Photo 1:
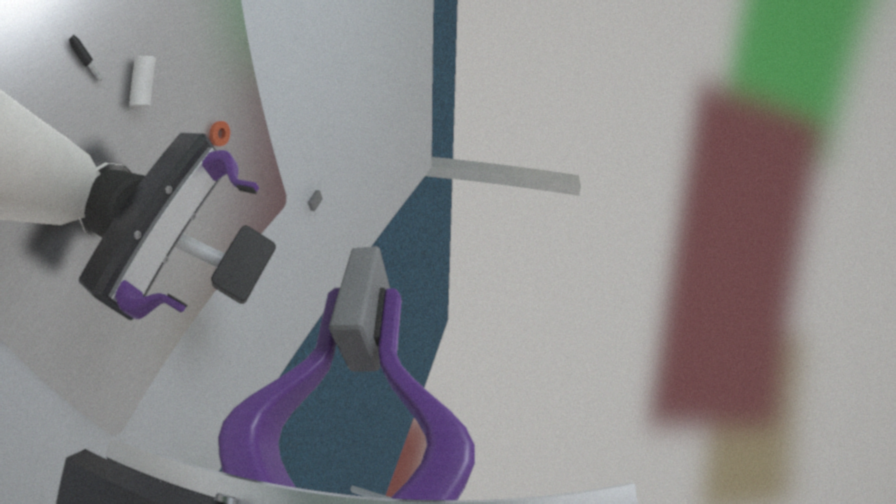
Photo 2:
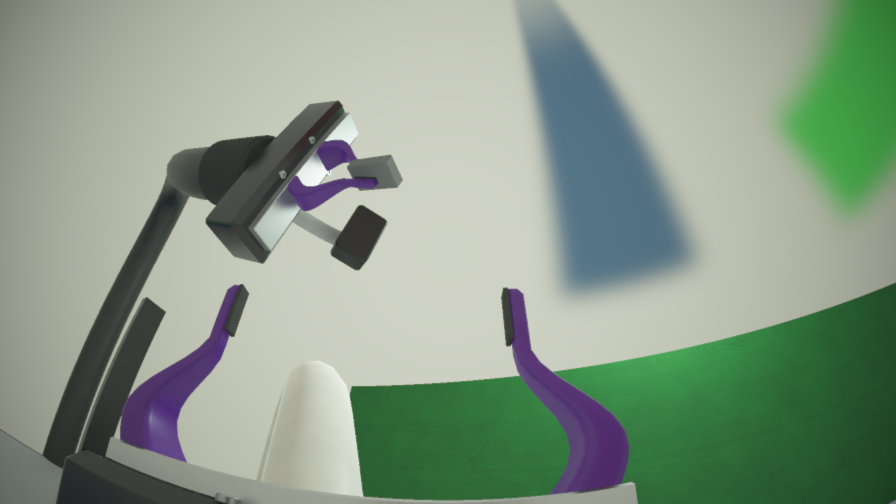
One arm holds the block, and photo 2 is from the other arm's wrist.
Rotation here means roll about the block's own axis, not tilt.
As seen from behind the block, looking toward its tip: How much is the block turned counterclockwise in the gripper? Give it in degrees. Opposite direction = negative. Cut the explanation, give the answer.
5
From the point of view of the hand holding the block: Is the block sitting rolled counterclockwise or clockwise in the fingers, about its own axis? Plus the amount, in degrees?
5 degrees counterclockwise
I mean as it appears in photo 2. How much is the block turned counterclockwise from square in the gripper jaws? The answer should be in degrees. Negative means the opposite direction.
-5
